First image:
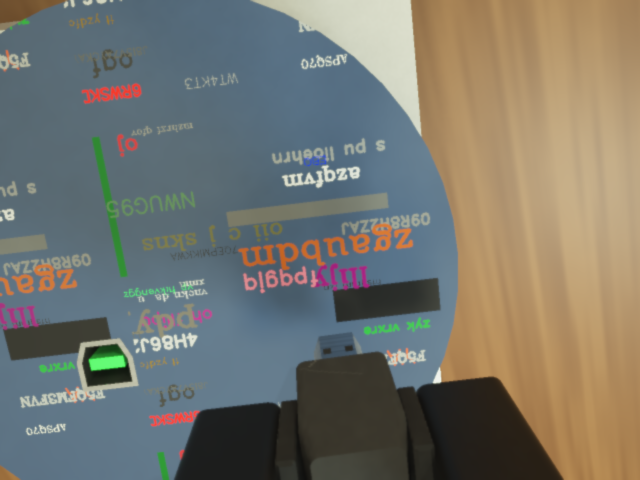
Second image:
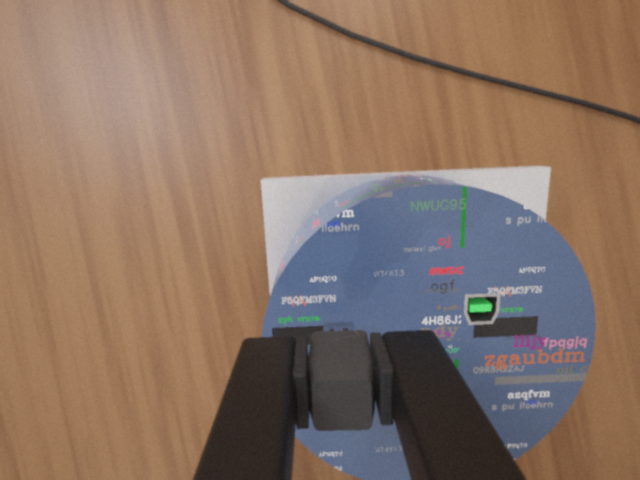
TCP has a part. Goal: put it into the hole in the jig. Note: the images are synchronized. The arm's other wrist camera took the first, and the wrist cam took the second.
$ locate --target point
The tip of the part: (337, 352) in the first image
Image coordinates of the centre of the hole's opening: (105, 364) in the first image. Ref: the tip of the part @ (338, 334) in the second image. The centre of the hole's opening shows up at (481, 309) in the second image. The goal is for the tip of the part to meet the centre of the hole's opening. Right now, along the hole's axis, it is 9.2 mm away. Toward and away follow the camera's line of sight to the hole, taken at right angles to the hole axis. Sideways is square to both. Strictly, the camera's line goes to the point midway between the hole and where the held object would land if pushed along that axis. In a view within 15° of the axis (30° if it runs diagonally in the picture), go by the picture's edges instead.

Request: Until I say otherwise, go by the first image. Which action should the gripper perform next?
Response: Swing the part's tail end 4° to the left and 3° toward the viewer, pivoting on its tip. Move the part 37.9 mm to the left and 20.6 mm away from the viewer. Then push it straight in.
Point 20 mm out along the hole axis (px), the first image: (63, 421)
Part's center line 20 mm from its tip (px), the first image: (349, 422)
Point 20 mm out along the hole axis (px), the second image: (515, 343)
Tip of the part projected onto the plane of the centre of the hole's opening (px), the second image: (336, 319)
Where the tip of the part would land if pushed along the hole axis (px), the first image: (335, 332)
